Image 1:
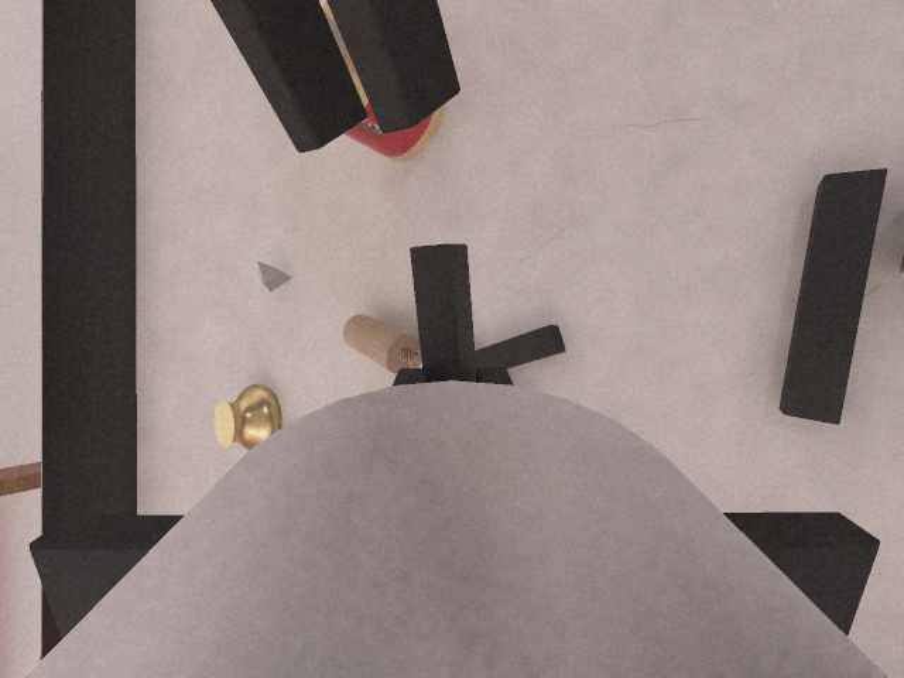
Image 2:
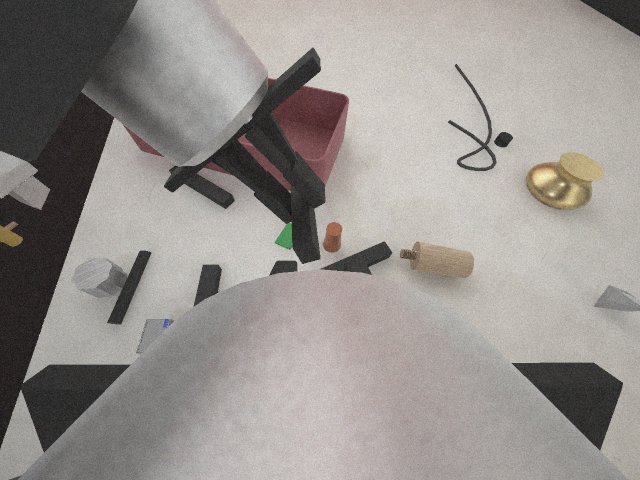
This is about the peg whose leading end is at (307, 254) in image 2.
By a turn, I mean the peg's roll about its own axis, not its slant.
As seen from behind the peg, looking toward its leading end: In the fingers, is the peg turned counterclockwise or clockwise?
Counterclockwise
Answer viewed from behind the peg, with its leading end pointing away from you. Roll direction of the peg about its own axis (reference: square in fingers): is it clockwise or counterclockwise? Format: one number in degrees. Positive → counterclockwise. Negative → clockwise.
18.4
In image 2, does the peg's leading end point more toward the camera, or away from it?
Toward
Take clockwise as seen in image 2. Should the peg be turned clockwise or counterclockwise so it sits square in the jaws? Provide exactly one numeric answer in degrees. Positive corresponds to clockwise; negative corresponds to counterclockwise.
-18.4
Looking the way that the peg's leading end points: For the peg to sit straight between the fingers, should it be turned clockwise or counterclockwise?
Clockwise
